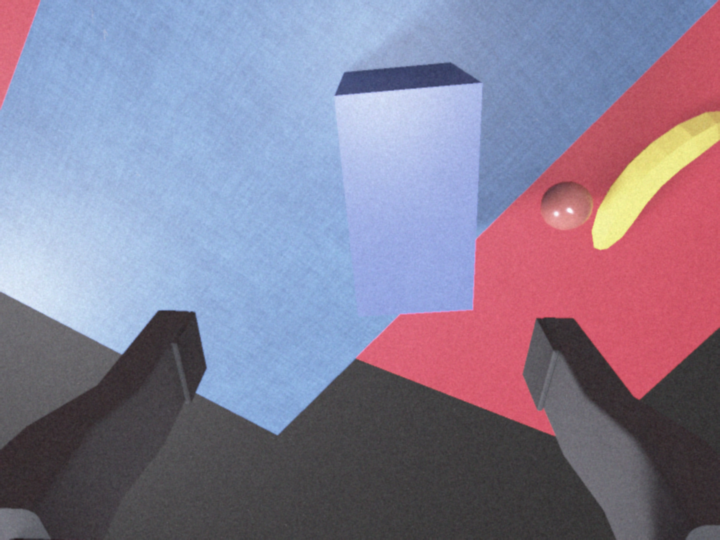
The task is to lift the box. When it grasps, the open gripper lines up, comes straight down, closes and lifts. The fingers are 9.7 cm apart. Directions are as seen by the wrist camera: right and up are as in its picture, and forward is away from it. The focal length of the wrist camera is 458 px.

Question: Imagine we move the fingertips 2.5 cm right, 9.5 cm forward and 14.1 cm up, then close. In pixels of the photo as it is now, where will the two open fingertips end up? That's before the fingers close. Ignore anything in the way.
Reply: (316, 32) and (509, 34)

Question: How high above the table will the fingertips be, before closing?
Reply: 6.1 cm

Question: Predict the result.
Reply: The fingers miss it, and close on air.

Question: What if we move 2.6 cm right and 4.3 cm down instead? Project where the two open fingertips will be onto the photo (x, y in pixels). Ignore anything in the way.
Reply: (287, 483) and (614, 491)

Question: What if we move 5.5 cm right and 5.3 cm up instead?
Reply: (386, 161) and (714, 166)

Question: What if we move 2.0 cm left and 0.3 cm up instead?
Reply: (134, 330) and (460, 336)

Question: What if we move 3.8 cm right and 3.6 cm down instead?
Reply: (328, 460) and (656, 467)

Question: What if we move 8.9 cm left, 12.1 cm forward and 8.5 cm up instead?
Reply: (117, 156) and (290, 158)

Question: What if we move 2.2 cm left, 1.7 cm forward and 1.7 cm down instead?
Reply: (155, 383) and (444, 389)

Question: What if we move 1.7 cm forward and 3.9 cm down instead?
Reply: (219, 449) and (510, 455)
